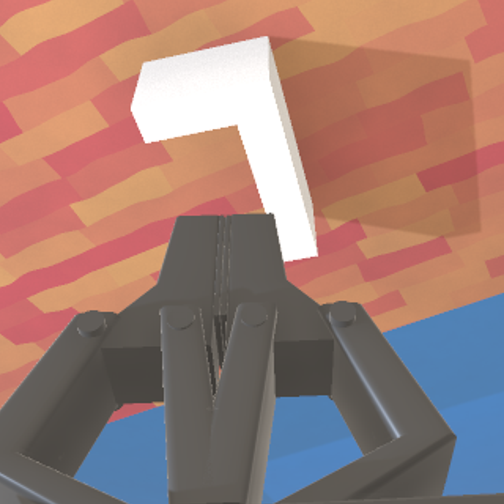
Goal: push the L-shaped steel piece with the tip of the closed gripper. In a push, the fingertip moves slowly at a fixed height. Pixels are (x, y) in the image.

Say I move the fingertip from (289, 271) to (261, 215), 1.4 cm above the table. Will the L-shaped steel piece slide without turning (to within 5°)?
Yes
